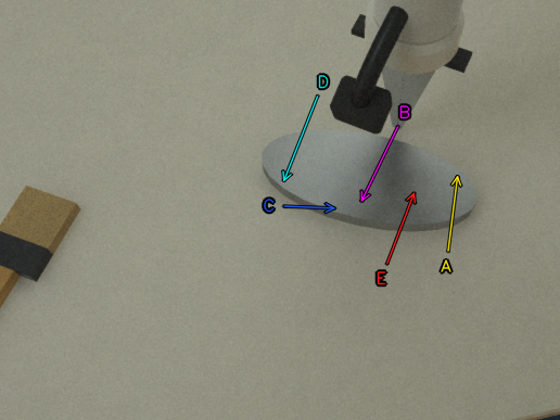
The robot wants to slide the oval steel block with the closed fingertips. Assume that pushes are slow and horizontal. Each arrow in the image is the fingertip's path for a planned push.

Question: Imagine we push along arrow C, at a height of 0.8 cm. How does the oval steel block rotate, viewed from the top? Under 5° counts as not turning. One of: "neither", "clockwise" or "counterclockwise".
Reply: neither
